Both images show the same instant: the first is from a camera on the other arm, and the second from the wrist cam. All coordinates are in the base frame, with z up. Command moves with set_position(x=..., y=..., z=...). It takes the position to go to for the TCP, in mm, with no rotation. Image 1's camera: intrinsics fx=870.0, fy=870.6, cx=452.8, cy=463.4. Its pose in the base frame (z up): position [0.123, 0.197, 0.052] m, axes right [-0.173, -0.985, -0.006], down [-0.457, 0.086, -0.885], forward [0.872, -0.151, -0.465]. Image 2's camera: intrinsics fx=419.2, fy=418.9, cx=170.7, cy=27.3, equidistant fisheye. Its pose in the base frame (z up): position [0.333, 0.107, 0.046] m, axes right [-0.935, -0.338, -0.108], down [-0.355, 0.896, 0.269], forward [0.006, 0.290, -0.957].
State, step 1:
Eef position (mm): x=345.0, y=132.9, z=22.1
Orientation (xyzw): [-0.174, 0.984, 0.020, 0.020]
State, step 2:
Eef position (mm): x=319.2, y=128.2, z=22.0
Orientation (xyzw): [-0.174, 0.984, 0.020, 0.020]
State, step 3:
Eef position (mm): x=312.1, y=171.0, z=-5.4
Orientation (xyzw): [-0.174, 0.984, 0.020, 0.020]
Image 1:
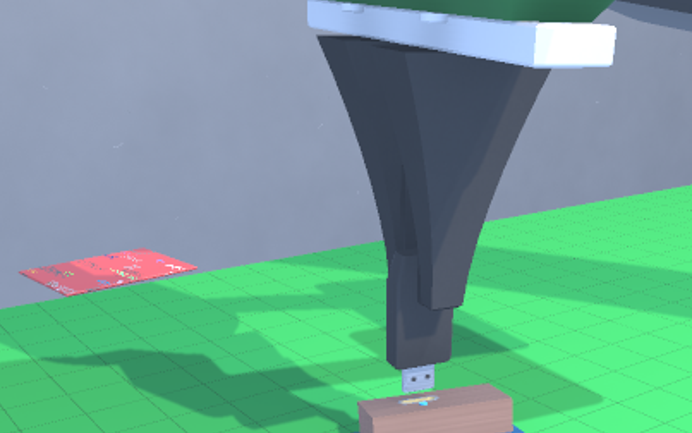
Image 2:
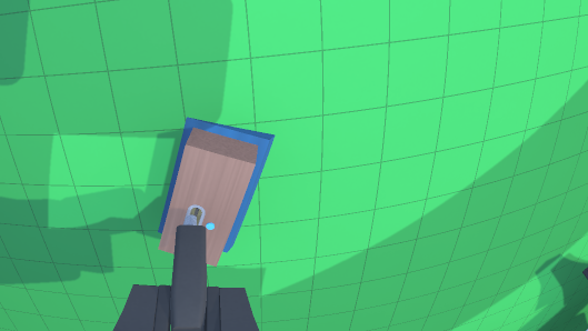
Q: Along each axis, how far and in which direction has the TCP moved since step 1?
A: x=-32.9, y=38.1, z=-27.5
